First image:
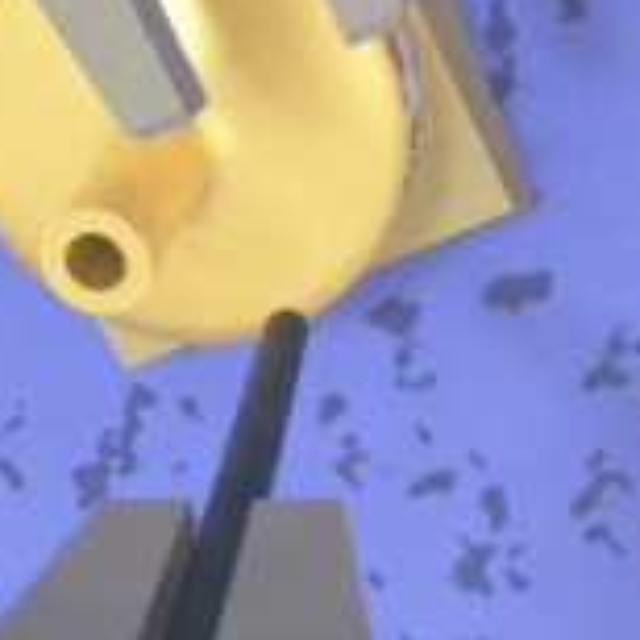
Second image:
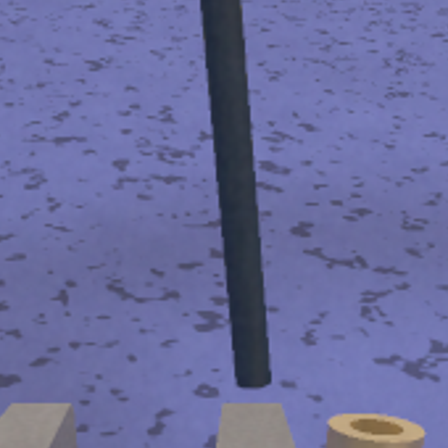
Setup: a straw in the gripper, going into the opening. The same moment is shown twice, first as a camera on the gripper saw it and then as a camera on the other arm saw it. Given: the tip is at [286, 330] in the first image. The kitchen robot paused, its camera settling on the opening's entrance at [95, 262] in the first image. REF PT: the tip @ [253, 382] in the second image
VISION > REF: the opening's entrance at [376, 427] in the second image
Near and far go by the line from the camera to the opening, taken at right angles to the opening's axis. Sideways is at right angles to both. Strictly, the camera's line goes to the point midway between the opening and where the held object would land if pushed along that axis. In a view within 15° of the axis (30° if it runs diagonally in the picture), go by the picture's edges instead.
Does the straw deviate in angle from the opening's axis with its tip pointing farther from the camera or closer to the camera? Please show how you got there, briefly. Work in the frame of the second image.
If it were straight, the straw would be seen about 76° from end-on
It's seen about 69° from end-on
Its tail end leans 76 - 69 = 7° closer to the camera, so its tip points farther from the camera
Answer: farther

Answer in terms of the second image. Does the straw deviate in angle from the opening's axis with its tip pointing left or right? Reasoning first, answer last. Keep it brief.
Tip at [253, 382]
30 mm back along its center line: [235, 175]
If it were straight, that would be at [271, 172]
The difference has a component of 34.0 px left
At about 7.32 px/mm, that's 34.0 / 7.32 = 4.6 mm
Its tail end leans asin(4.6 / 30) = 9° that way, so its tip points right
Answer: right

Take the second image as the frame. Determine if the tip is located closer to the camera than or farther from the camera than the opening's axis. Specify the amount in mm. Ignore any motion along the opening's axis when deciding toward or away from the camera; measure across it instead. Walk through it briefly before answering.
The second image: tip at [253, 382], opening at [376, 427]
The first image: tip at [286, 330], opening at [95, 262]
Let g be the gap along the axis, d the offset away from the second image's camera, and s the offset to the right in the second image
s ≈ -17.7 mm
In the second image it looks 4.3 mm out along the axis: 0.96 g + 0.27 d + 0.02 s = 4.3
In the first image it looks 22.1 mm across the axis (right is positive): 0.83 d - 0.55 s = 22.1
Solving: g = 0.7 mm, d = 14.9 mm
Answer: farther, 14.9 mm
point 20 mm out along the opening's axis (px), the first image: [45, 341]
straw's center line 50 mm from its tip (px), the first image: [241, 491]
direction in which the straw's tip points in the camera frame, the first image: [0.00, -0.41, 0.91]
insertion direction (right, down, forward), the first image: [0.10, -0.56, 0.82]
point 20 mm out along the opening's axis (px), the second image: [394, 278]
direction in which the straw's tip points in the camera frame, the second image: [0.07, 0.91, 0.41]
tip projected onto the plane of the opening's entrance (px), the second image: [253, 386]
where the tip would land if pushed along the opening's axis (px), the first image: [287, 327]
